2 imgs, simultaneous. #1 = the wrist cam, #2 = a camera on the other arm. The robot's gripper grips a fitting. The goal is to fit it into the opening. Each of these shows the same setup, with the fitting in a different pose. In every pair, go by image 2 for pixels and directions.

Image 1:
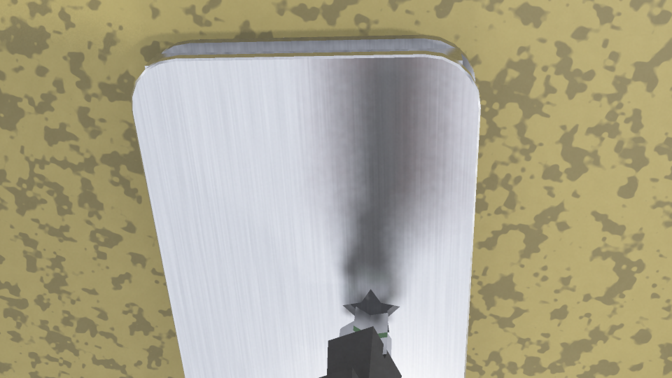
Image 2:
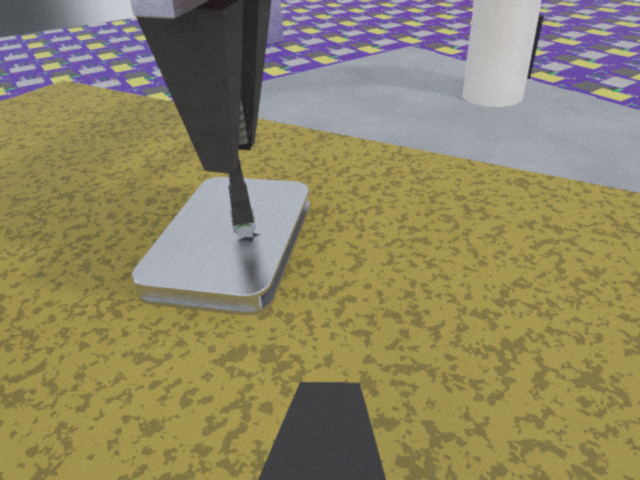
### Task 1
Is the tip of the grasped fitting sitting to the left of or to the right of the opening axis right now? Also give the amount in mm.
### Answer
Left, 1.3 mm

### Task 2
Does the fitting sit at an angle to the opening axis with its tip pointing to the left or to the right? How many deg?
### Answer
0°
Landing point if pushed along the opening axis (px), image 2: (245,237)

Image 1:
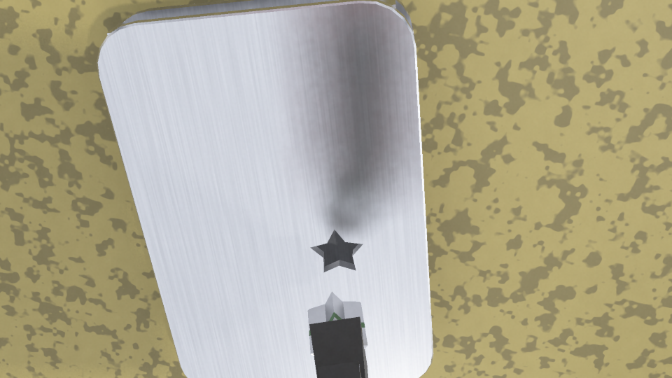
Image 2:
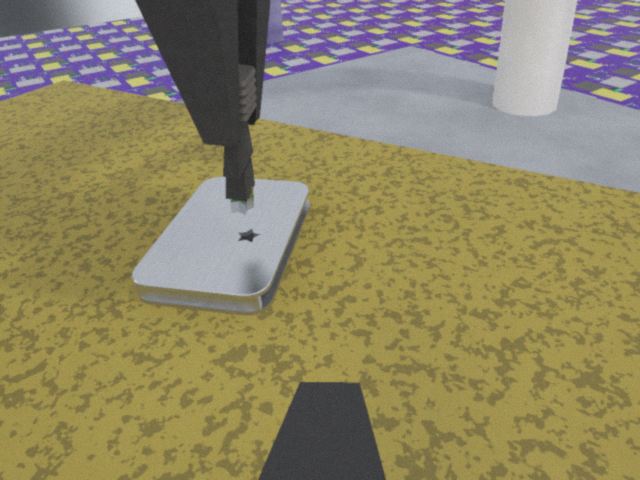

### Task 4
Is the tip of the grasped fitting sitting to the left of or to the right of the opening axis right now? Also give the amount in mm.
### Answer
Left, 1.0 mm

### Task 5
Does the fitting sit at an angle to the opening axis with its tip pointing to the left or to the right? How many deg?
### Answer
Left, 4°
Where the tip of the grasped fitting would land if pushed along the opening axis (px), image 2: (246,238)
